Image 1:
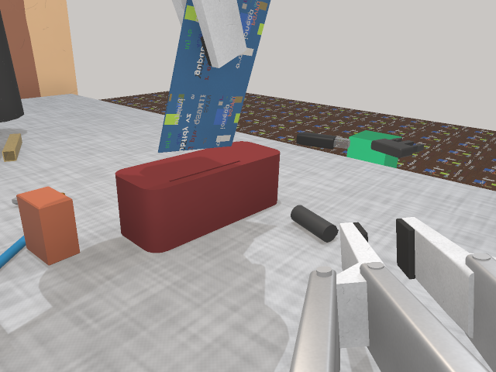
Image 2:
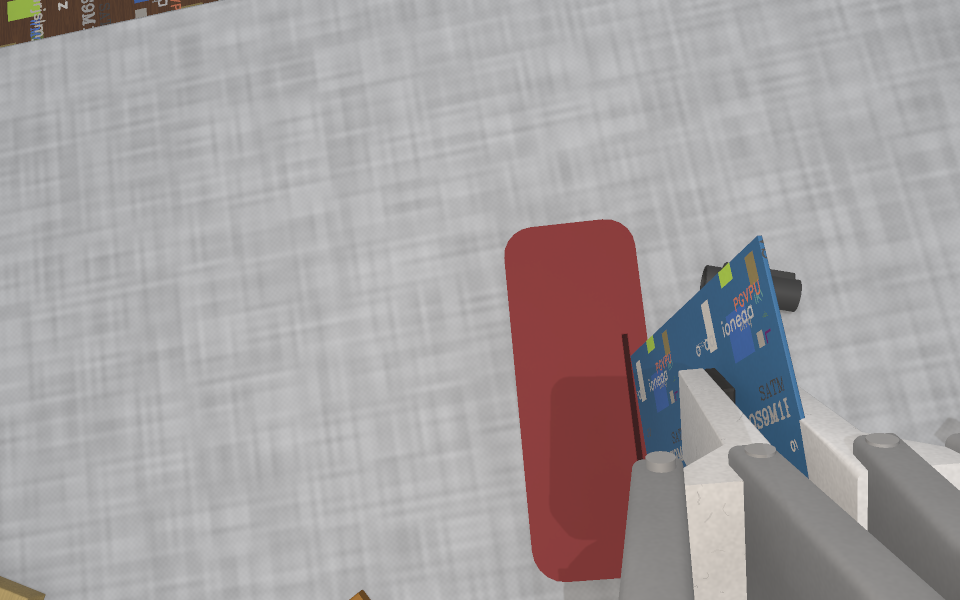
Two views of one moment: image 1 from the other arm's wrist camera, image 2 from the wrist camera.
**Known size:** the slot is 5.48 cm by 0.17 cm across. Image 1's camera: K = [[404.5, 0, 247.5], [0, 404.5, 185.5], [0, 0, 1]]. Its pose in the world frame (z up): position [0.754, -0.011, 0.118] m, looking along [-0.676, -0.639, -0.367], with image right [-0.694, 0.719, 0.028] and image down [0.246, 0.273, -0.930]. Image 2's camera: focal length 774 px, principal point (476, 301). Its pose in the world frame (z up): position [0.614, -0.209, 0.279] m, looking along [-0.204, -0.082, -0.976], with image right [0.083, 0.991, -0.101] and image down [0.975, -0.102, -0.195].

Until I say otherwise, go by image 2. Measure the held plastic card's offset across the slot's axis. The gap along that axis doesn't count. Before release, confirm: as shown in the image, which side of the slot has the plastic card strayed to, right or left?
Right

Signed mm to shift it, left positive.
1.4 mm

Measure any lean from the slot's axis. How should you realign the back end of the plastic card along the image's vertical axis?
Tilt it down

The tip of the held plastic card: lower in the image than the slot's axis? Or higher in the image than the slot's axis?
lower

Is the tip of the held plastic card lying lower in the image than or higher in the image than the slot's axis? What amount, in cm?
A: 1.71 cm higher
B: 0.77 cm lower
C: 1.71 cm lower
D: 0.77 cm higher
B

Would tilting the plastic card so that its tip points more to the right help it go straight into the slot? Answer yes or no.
yes

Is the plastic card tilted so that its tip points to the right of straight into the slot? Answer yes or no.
no

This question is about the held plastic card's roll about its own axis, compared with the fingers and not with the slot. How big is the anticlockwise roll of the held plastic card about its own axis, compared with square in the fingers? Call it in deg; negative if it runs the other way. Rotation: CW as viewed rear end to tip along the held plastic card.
1
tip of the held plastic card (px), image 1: (197, 149)
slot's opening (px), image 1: (207, 170)
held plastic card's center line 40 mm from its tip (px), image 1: (213, 79)
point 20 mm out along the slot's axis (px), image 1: (207, 137)
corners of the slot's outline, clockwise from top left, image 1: (169, 180), (238, 160), (240, 161), (171, 181)
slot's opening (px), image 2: (635, 422)
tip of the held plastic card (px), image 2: (647, 448)
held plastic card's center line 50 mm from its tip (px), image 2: (715, 412)
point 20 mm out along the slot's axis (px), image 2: (642, 419)
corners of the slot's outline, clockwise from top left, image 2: (622, 336), (627, 335), (649, 513), (644, 513)
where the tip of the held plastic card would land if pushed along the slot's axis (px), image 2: (641, 448)
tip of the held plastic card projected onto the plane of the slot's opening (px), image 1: (198, 173)
